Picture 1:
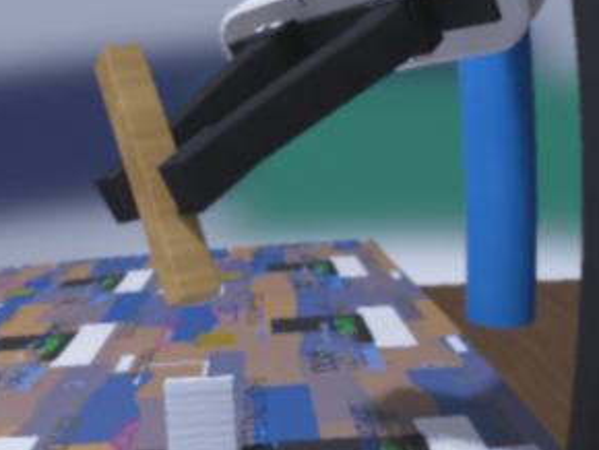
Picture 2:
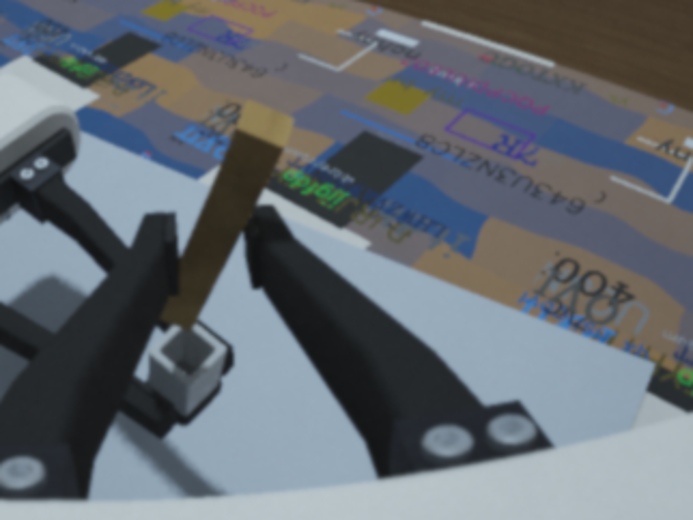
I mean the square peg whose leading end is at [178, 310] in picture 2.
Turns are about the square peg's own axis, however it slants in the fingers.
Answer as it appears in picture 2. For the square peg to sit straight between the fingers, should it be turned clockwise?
No
